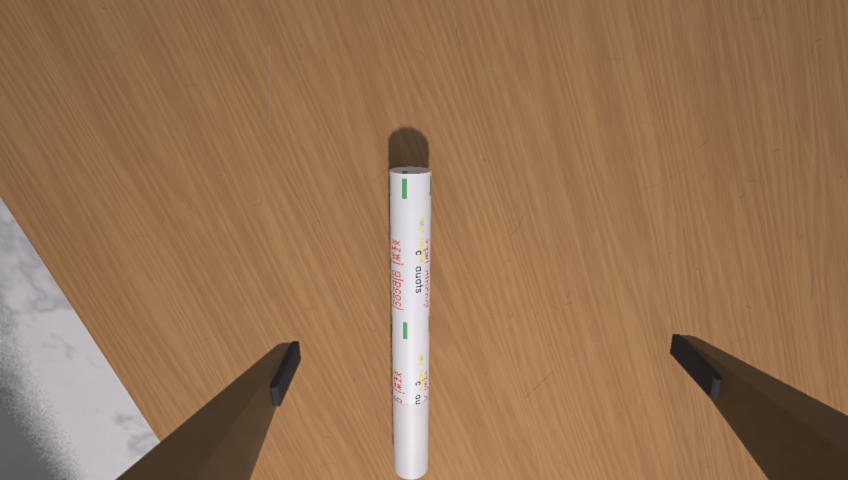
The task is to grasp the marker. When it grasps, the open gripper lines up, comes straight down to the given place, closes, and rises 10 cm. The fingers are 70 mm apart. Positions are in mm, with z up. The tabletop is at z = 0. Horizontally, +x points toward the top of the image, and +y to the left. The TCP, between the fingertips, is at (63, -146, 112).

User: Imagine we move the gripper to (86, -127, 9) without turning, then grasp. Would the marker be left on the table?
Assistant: Yes.

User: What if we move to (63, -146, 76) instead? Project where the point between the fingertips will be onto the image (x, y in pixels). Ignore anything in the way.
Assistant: (468, 274)

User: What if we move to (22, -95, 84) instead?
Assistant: (278, 425)

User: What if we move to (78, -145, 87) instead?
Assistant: (468, 228)

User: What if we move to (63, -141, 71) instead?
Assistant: (448, 267)
